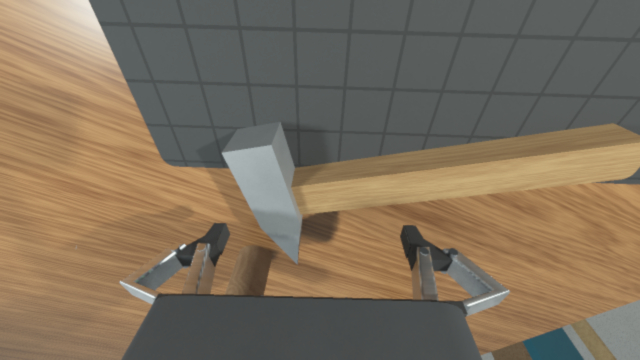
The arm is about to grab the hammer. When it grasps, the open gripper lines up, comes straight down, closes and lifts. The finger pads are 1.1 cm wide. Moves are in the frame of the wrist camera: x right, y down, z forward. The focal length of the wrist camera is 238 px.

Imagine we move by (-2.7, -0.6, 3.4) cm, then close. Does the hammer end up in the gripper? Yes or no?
Yes

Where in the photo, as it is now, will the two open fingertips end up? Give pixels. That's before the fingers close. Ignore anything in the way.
(210, 212) and (350, 213)

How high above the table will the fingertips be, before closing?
1.7 cm
